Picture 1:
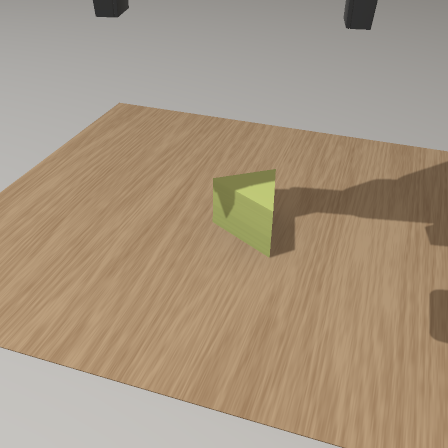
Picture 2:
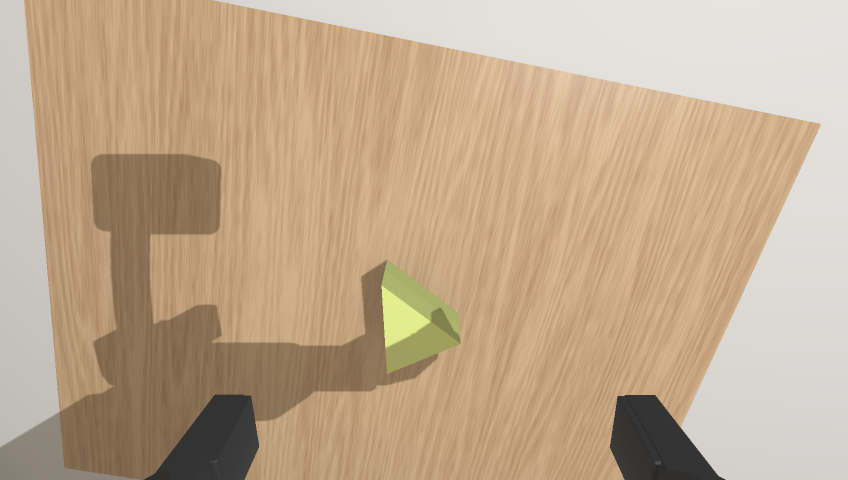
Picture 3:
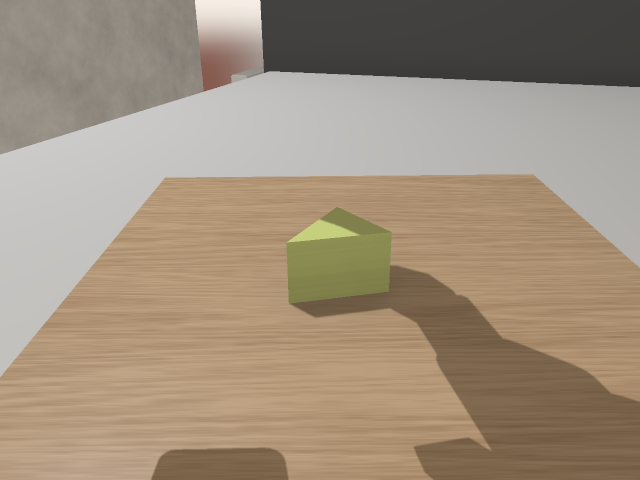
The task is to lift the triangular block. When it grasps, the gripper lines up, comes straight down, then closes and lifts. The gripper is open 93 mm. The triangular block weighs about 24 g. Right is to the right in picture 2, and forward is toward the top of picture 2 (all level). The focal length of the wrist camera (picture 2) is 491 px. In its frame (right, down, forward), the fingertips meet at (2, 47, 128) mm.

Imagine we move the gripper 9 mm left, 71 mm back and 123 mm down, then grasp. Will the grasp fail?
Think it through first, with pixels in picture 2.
Open fingertips: (330, 369) and (501, 369)
Their height above the table: 8 mm
Way in: clear.
Between the pads: nothing. They close 5 mm to the side of it.
Answer: Yes.

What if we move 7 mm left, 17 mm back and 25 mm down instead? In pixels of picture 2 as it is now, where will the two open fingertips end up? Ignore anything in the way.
(265, 409) and (555, 410)

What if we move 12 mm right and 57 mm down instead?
(339, 314) and (592, 314)

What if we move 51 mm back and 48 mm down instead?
(312, 440) and (552, 441)

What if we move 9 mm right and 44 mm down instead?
(324, 333) and (595, 332)

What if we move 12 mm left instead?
(210, 420) and (566, 421)
